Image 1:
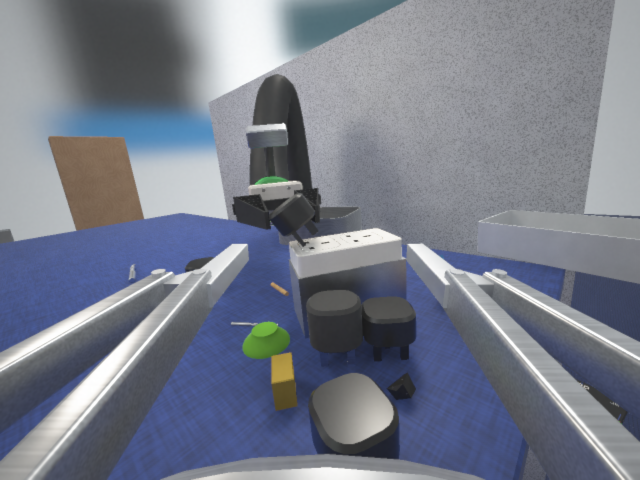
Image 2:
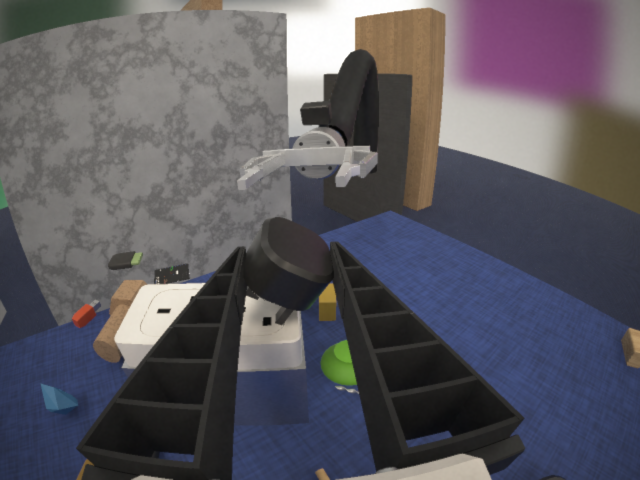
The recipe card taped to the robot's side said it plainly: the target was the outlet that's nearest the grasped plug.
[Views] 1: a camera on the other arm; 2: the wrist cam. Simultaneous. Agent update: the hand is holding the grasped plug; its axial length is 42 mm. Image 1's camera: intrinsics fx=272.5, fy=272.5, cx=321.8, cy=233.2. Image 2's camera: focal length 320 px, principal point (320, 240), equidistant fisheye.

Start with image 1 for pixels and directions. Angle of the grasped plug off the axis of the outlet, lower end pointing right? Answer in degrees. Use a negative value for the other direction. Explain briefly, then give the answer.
Lower end at (309, 237)
30 mm back along its center line: (291, 214)
If it were straight, that would be at (306, 208)
The difference has a component of 16.1 px left
At about 1.02 px/mm, that's 16.1 / 1.02 = 15.8 mm
Its top leans asin(15.8 / 30) = 32° that way, so its lower end points right
So: 32

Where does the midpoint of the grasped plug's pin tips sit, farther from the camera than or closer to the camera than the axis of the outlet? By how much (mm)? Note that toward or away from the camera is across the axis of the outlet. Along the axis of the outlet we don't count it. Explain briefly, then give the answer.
Image 1: lower end at (309, 237), outlet at (318, 243)
Image 2: lower end at (263, 300), outlet at (251, 309)
Let g be the gap along the axis, d the offset away from image 1's camera, and s the offset to the right in image 1
s ≈ -8.0 mm
In image 1 it looks 6.8 mm out along the axis: 0.96 g + 0.27 d = 6.8
In image 2 it looks 3.8 mm out along the axis: 0.77 g - 0.59 d + 0.24 s = 3.8
Solving: g = 7.2 mm, d = -0.3 mm
So: closer, 0.3 mm
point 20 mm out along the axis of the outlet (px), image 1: (316, 224)
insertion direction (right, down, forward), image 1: [0.09, 0.97, 0.24]
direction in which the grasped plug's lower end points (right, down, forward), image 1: [0.59, 0.77, 0.24]
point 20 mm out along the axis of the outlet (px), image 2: (246, 280)
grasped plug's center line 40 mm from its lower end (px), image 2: (298, 248)
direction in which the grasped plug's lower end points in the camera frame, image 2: [-0.52, 0.73, 0.43]
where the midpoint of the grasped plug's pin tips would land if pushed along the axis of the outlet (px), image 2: (264, 310)
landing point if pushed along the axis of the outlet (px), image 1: (310, 244)

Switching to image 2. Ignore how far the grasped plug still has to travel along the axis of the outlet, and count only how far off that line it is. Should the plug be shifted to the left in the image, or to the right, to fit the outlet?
It should be shifted to the left.
